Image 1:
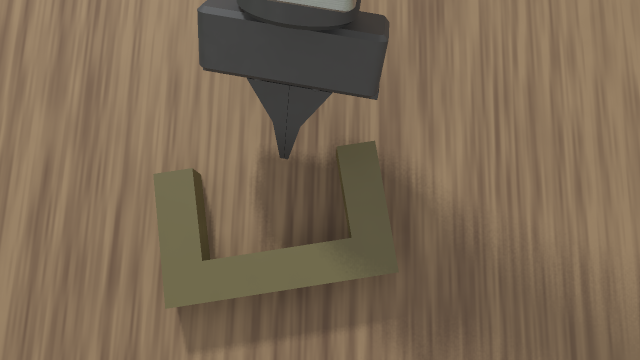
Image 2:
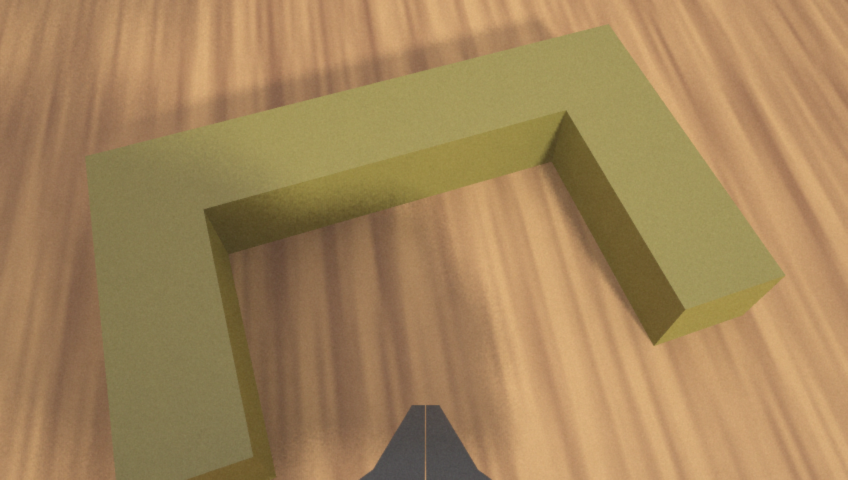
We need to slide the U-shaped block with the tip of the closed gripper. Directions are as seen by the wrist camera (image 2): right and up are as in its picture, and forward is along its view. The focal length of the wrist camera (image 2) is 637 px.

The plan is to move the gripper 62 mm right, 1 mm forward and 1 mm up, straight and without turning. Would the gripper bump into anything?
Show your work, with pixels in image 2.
Path of the gripper's tip: [425, 411] to [703, 404]
Height above the table: 13 mm to 13 mm
Nothing is in the way.
Answer: No.

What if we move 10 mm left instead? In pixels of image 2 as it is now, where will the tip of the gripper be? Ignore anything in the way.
[382, 411]
